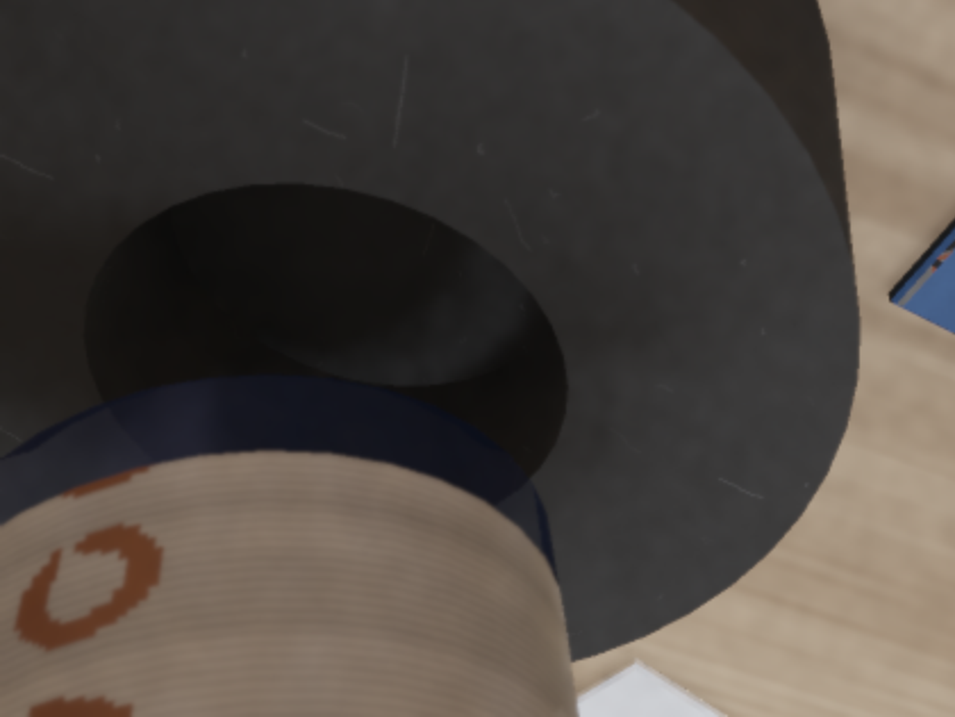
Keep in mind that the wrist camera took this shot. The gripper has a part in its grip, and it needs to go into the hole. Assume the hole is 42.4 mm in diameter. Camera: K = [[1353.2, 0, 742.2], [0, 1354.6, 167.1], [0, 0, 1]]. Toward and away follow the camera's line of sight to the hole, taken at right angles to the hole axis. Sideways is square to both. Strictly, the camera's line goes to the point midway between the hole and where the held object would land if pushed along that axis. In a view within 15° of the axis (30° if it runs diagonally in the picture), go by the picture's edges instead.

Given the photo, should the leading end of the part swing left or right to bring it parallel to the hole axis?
Right
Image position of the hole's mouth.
(329, 377)
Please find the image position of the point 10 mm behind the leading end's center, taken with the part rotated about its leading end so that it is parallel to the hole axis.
(217, 689)
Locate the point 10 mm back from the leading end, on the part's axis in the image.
(254, 688)
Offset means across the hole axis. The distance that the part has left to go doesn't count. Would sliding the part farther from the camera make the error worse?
No
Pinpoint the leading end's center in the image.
(261, 566)
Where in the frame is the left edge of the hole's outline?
(86, 304)
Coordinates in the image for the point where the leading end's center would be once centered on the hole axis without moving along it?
(245, 609)
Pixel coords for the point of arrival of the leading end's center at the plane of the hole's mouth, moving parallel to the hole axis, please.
(345, 336)
